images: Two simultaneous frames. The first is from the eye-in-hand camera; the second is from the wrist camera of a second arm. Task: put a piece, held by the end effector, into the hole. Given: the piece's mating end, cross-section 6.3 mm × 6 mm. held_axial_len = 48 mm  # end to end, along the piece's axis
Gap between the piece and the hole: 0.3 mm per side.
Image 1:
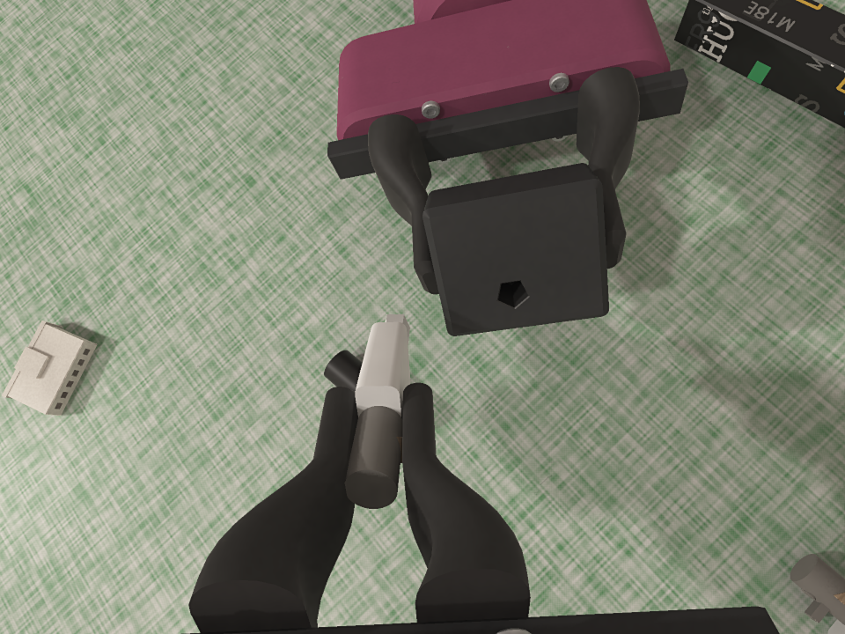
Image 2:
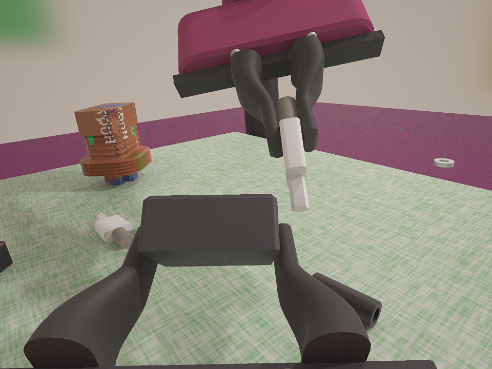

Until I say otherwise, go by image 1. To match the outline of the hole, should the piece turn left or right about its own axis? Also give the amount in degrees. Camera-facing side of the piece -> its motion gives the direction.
Left, 9°

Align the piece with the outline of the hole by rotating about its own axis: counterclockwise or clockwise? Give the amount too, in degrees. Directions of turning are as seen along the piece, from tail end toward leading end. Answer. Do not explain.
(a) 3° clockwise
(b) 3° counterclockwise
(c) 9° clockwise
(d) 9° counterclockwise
d

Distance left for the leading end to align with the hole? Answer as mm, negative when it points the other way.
-26.0

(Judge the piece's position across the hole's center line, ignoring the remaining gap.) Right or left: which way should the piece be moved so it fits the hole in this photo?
right

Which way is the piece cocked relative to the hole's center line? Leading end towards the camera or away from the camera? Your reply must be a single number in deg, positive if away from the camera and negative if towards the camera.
-4

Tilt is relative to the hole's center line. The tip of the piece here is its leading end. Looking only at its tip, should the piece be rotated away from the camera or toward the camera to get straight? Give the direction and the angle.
Away from the camera, 4°

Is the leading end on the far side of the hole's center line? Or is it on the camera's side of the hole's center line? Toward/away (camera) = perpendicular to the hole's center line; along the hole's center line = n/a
Far side

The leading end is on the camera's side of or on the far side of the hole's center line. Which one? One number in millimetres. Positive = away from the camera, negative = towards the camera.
+9.0

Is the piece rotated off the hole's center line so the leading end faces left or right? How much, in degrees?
Left, 3°
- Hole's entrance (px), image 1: (512, 294)
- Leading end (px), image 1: (396, 323)
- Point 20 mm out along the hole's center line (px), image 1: (518, 339)
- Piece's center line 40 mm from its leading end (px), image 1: (376, 451)
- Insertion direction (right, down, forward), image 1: [0.09, -0.48, 0.87]
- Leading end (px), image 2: (300, 209)
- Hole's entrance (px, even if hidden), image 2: (223, 215)
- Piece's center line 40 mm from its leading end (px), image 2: (288, 119)
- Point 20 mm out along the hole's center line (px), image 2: (223, 162)
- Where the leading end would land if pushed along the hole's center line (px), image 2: (301, 215)
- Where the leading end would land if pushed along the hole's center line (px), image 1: (397, 318)
